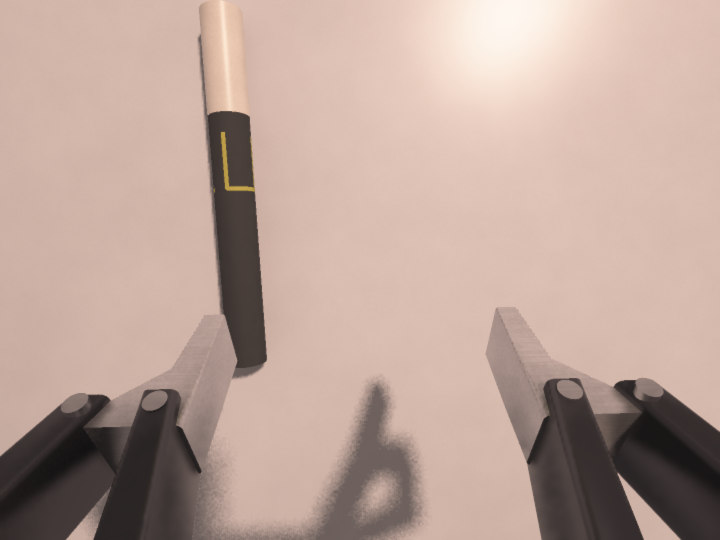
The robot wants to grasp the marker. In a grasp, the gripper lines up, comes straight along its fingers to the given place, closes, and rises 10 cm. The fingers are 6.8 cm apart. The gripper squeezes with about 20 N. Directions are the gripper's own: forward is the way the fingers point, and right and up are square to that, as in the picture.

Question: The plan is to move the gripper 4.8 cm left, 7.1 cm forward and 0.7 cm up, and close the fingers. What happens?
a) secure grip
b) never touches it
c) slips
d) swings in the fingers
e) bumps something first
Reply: a
